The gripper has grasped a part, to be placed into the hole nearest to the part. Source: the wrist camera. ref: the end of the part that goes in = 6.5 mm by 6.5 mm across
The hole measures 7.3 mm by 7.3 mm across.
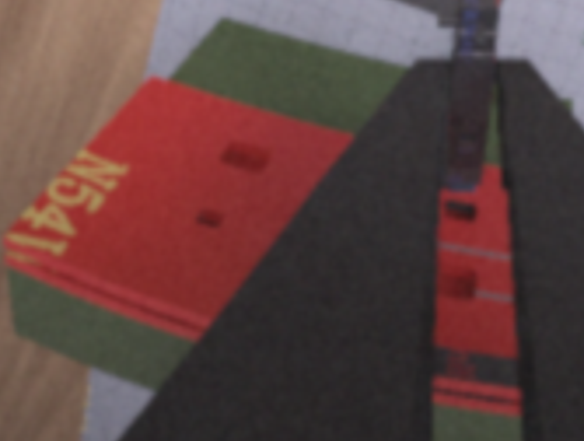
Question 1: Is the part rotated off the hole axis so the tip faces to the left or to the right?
Right

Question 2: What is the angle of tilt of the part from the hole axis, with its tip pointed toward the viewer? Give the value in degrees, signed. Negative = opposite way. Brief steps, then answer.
If it were straight, the part would be seen about 54° from end-on
It's seen about 45° from end-on
Its rear end leans 54 - 45 = 9° toward the viewer, so its tip points away from the viewer
Answer: -9

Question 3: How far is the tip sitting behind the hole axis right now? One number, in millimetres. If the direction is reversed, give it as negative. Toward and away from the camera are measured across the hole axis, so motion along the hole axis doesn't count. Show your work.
Tip at (460, 183), hole at (460, 210)
Gap along the axis ≈ 5.1 mm
Pushed straight in, it lands at (456, 200)
Its miss has a component of 9.1 px away from the viewer
Scale that way ≈ 2.56 px/mm
Offset = 9.1 / 2.56 = 3.6 mm
Answer: 3.6
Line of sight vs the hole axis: 52 degrees
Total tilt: 12 degrees
